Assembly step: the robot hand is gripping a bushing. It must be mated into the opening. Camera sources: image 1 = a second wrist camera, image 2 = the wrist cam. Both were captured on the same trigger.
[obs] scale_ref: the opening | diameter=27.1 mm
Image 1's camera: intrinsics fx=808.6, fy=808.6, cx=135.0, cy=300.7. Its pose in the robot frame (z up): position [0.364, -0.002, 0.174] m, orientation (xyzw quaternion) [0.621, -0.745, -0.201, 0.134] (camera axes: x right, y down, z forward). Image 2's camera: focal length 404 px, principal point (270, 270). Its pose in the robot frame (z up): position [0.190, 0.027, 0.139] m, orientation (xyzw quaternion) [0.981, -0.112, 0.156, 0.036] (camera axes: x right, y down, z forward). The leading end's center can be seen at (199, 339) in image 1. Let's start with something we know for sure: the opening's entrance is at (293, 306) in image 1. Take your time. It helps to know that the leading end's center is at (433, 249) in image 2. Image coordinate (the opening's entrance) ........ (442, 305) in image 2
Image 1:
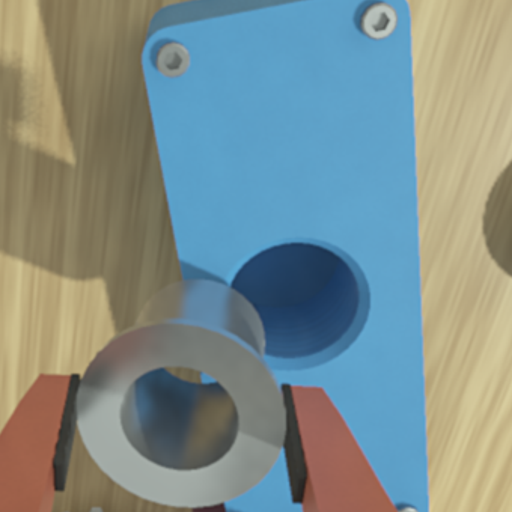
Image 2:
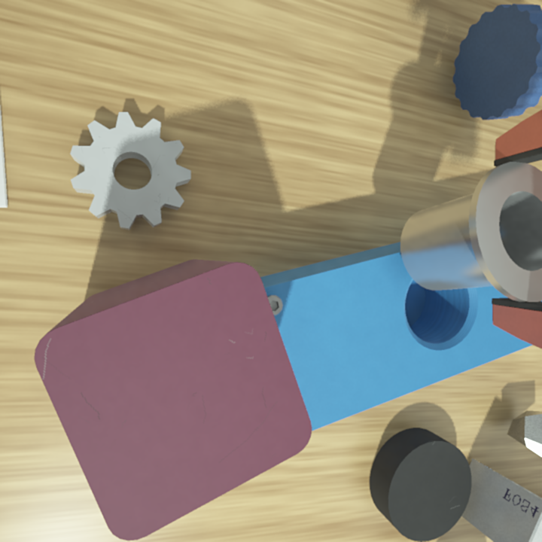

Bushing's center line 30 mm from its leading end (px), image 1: (180, 414)
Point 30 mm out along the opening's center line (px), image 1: (314, 389)
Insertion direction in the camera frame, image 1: [0.05, -0.47, 0.88]
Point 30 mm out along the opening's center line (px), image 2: (521, 318)
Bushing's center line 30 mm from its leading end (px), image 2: (521, 232)
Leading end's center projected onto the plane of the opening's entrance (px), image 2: (426, 249)
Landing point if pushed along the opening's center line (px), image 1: (199, 331)

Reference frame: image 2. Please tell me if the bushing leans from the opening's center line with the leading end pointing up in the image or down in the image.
Down

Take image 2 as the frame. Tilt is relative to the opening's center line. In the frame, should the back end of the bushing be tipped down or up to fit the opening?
down

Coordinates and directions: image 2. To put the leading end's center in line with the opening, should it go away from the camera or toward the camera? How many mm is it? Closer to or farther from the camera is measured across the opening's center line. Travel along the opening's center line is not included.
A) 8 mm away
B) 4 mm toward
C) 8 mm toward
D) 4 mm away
A

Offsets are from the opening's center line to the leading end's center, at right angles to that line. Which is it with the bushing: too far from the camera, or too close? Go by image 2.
Too close to the camera, 8 mm.

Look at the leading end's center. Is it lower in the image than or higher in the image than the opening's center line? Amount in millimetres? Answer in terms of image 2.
Higher, 18 mm

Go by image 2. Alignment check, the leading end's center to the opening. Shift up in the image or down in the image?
Down

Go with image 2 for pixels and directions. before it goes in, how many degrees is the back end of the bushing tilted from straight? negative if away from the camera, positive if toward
-4°
